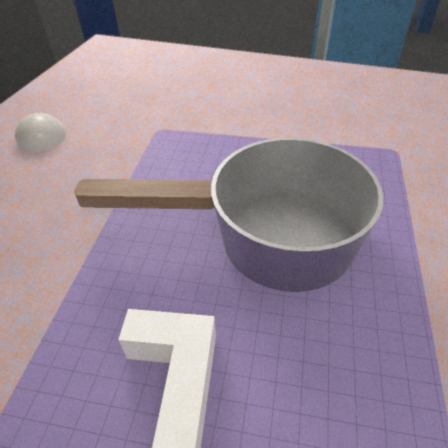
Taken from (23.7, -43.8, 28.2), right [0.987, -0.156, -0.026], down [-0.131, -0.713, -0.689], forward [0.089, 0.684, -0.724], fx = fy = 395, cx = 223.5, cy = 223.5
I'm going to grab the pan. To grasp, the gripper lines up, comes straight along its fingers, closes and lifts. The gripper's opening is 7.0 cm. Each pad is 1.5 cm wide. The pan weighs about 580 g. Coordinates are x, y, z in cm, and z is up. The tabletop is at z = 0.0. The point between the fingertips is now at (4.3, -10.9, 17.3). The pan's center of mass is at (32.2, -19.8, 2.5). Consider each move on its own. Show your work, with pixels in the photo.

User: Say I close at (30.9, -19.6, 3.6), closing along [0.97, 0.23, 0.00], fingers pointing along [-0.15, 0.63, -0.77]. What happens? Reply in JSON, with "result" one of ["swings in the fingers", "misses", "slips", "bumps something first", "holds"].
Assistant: Open fingertips: (232, 221) and (303, 198)
Their height above the table: 3.6 cm
Way in: a finger hits the pan at (240, 227).
Answer: {"result": "bumps something first"}

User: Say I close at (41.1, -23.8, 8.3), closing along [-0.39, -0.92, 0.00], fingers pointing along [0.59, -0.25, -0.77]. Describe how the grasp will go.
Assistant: Open fingertips: (422, 219) and (413, 158)
Their height above the table: 8.3 cm
Way in: clear.
Between the pads: nothing. They close 2.2 cm to the side of it.
Answer: The fingers miss it, and close on air.
